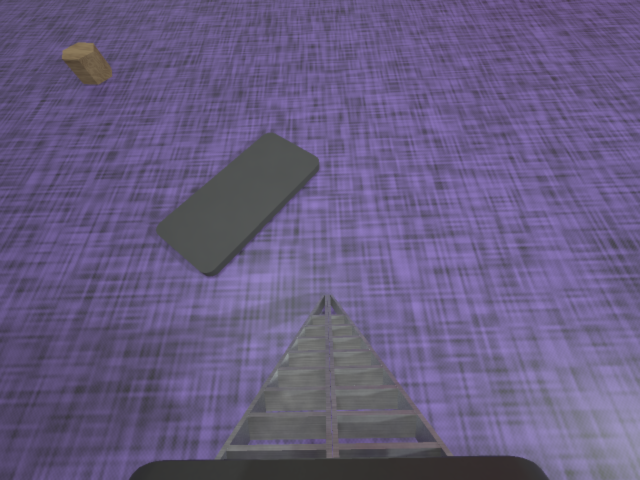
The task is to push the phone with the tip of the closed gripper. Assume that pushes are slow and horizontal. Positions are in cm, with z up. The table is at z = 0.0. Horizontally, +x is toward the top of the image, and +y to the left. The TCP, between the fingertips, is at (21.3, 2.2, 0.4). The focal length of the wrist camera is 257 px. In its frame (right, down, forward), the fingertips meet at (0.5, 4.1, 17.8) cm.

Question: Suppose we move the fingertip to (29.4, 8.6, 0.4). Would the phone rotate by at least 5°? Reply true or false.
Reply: false
